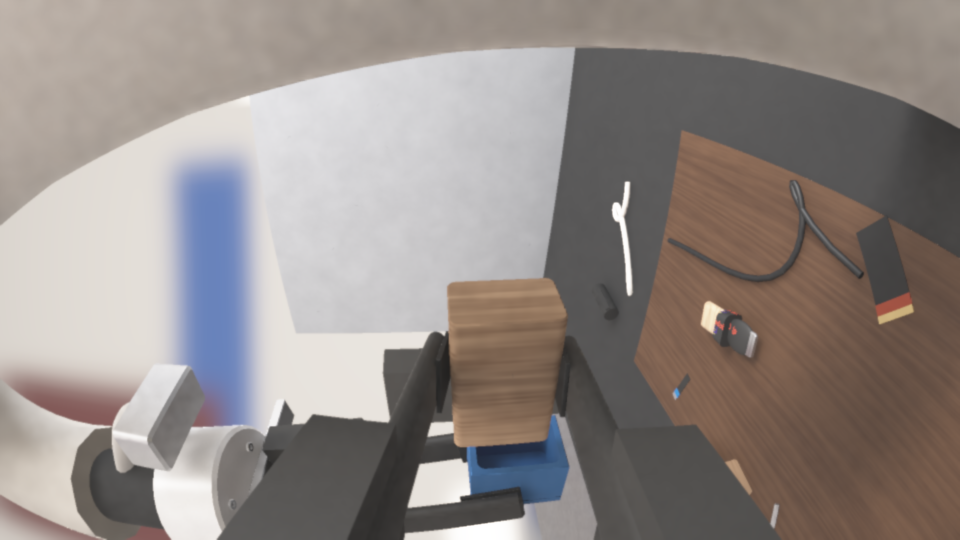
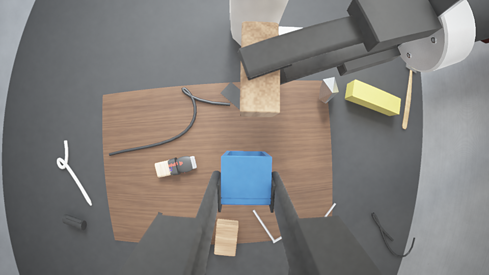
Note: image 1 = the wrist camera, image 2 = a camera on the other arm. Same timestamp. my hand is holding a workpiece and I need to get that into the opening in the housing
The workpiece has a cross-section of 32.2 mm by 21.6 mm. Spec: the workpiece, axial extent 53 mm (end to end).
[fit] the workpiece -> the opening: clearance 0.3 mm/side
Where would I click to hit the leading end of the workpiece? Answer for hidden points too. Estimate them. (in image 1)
(498, 421)

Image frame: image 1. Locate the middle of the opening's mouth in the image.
(516, 443)

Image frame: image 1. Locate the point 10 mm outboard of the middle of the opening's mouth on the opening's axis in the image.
(517, 428)

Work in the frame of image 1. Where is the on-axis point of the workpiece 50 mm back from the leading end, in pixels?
(504, 307)

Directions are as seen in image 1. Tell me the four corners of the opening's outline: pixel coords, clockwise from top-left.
(473, 425), (550, 419), (561, 461), (477, 469)

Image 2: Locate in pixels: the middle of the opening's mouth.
(246, 153)

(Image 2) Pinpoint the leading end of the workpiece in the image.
(258, 114)

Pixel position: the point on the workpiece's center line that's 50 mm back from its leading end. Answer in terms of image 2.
(258, 36)

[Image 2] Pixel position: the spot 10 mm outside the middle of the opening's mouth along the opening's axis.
(246, 137)

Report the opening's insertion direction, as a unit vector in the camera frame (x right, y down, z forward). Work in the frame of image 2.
[-0.02, 1.00, 0.00]

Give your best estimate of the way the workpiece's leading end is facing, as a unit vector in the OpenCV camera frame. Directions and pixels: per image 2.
[-0.02, 1.00, 0.00]

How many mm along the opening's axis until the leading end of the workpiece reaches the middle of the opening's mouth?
23.7 mm

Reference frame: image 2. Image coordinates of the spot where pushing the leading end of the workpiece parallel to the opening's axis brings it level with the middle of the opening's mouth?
(257, 154)

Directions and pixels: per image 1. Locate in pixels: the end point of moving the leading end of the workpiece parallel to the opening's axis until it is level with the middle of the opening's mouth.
(496, 458)

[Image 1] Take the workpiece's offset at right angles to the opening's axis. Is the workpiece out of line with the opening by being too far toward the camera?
Yes

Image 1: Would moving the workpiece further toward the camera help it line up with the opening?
No

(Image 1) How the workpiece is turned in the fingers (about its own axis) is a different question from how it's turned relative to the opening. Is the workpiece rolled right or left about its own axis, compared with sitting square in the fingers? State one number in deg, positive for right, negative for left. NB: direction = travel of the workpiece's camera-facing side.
8

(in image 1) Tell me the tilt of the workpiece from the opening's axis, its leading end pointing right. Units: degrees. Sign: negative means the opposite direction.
0

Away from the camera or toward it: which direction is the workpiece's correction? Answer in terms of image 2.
Away from the camera.

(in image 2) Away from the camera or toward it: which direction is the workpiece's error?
Toward the camera.

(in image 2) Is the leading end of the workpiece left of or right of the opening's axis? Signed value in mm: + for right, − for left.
7.1

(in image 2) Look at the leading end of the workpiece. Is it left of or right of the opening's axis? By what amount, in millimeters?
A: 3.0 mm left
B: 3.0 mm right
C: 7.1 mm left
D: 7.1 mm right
D

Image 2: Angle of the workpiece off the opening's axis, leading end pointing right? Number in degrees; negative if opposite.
0
